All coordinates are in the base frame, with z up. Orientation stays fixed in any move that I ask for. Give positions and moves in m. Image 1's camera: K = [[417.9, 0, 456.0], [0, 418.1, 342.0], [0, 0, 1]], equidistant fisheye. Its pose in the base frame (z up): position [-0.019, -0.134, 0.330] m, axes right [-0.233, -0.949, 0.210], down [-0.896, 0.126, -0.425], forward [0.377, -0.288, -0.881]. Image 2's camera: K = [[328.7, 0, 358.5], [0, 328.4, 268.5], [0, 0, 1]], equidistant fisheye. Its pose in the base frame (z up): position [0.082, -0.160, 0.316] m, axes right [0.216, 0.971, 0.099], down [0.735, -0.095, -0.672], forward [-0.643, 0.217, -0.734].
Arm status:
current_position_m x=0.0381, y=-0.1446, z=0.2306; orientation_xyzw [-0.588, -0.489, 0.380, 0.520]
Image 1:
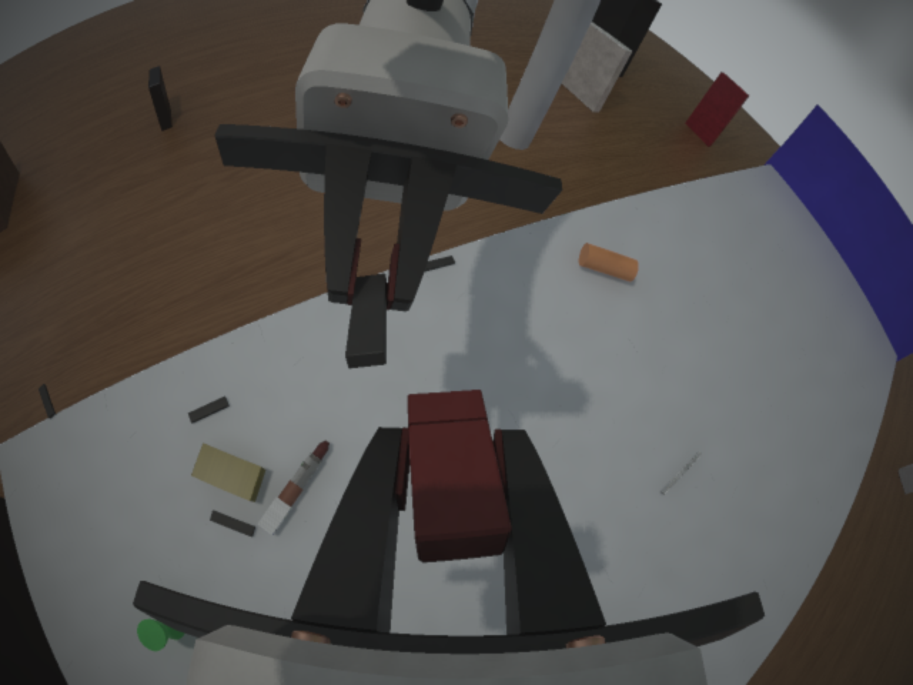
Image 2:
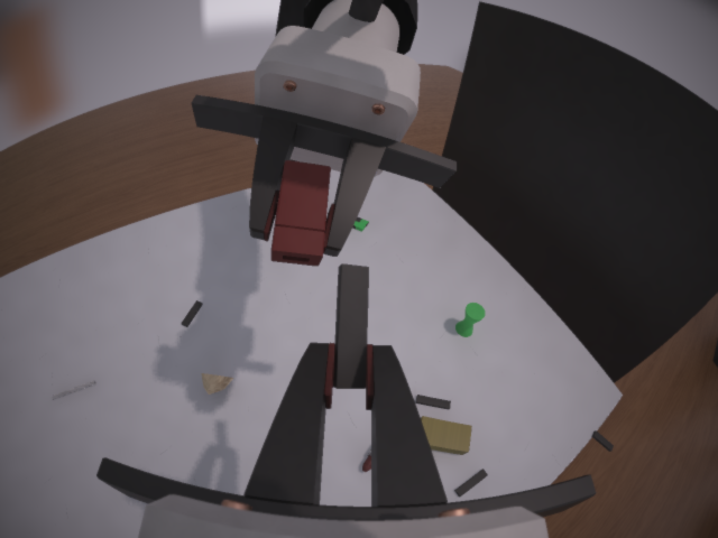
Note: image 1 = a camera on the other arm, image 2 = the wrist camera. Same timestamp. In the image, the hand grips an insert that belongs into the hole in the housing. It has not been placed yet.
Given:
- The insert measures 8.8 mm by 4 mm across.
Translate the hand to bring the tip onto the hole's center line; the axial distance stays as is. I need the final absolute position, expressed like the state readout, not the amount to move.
x=0.0297, y=-0.1623, z=0.2216
